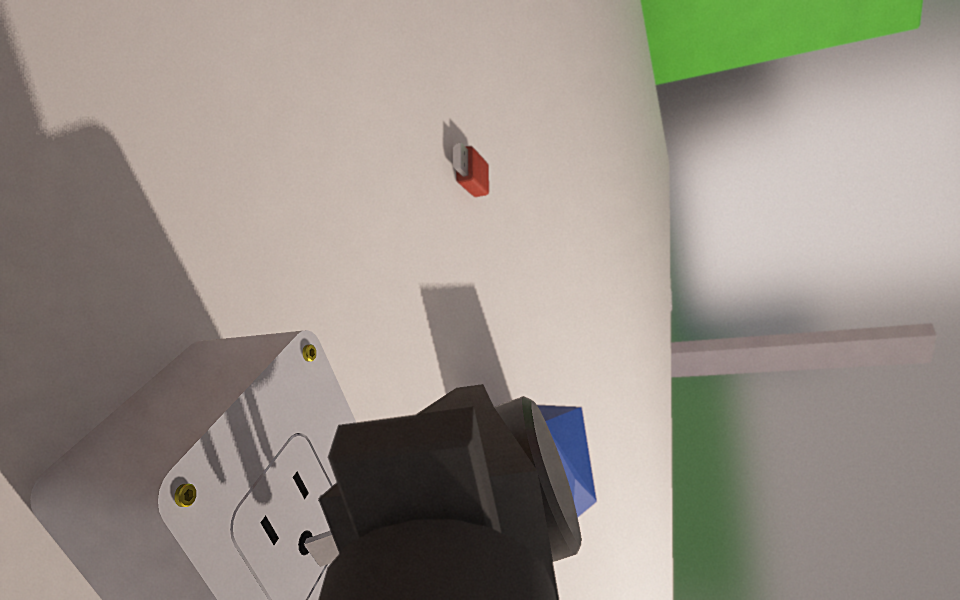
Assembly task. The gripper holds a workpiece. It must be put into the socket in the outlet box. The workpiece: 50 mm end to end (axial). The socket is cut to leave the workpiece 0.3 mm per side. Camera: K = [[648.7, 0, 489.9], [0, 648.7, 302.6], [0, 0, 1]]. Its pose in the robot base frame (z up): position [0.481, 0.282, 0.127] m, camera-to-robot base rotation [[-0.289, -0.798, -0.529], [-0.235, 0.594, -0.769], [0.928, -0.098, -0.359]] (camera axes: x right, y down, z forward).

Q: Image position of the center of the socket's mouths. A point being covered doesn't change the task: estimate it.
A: (295, 524)
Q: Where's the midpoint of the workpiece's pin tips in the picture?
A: (330, 547)
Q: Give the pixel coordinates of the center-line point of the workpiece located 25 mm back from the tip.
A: (440, 509)
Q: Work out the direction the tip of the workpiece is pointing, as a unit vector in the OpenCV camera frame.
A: [-0.93, 0.36, 0.12]
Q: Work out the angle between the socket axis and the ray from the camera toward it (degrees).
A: 52
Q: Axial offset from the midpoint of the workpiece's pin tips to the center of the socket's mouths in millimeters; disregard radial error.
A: 10.7 mm
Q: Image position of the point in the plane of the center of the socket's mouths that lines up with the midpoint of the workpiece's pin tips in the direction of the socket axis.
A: (288, 545)
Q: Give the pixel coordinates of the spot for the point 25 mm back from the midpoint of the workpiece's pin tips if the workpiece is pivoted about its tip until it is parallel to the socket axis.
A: (438, 552)
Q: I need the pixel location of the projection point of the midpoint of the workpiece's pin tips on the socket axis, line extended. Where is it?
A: (336, 525)
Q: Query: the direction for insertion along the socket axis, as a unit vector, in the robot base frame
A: [0.00, 0.00, -1.00]
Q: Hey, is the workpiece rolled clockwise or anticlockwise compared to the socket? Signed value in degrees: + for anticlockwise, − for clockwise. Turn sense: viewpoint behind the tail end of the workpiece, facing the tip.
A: -2
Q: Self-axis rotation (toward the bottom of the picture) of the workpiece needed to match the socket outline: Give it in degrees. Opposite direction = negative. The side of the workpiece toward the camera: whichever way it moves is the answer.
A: 2
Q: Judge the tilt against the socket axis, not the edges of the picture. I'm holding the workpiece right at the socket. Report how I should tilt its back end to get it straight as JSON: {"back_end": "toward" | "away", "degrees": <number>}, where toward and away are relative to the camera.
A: {"back_end": "toward", "degrees": 7}
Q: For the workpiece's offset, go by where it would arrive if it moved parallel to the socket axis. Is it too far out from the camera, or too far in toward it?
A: Too far in toward the camera, 1.5 mm.
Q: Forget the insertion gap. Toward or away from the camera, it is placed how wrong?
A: Too much toward the camera
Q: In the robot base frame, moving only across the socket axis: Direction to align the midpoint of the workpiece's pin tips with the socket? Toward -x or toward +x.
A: +x
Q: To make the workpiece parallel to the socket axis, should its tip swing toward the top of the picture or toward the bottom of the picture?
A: Up
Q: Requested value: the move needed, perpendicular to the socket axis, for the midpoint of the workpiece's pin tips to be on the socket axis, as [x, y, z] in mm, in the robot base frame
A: [1.2, -4.5, 0.0]
